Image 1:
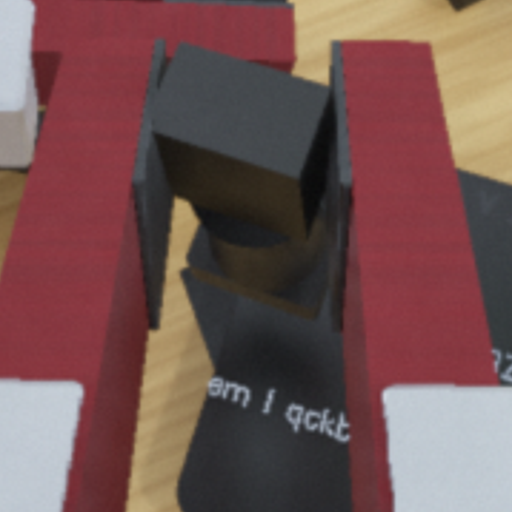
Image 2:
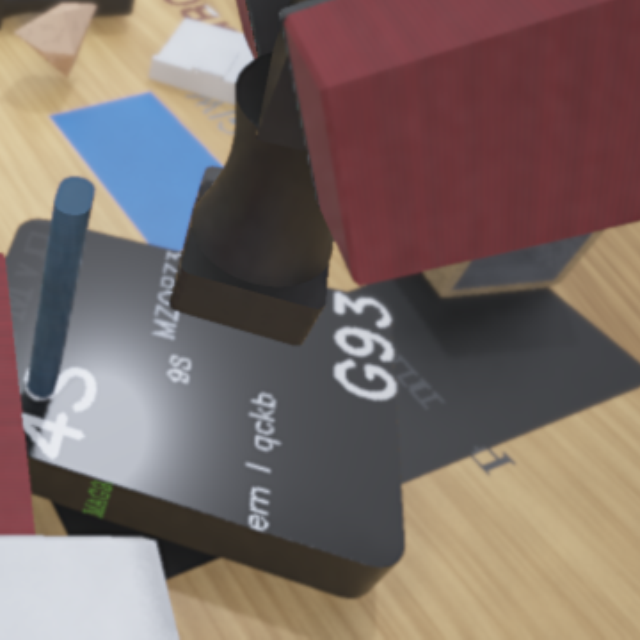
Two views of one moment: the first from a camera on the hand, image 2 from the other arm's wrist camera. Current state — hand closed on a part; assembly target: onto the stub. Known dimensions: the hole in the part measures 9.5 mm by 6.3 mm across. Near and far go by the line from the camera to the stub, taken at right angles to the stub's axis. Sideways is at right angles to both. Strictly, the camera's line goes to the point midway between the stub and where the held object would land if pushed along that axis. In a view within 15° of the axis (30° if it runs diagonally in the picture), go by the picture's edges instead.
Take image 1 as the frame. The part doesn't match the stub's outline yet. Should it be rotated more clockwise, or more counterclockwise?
It should be rotated more counterclockwise.
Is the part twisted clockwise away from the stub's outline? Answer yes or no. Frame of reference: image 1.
Yes
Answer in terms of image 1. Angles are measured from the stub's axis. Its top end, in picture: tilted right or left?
left
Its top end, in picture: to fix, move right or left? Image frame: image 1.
right
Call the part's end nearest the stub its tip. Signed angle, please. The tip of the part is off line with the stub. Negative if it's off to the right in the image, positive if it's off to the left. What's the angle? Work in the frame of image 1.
-4°
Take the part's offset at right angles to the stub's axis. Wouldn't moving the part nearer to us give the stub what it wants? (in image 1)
No
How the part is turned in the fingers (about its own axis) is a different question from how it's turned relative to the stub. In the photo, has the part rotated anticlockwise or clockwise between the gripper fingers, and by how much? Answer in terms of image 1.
It has rotated 20° clockwise between the fingers.
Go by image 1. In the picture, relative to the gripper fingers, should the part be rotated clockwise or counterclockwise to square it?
It should be rotated counterclockwise.
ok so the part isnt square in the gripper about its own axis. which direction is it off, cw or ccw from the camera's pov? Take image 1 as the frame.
cw
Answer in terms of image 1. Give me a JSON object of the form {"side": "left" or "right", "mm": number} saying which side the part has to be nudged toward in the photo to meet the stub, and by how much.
{"side": "right", "mm": 12.9}
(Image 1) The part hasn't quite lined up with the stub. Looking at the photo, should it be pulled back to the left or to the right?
It should be pulled back to the right.
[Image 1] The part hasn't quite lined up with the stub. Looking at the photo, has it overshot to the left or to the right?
It has overshot to the left.
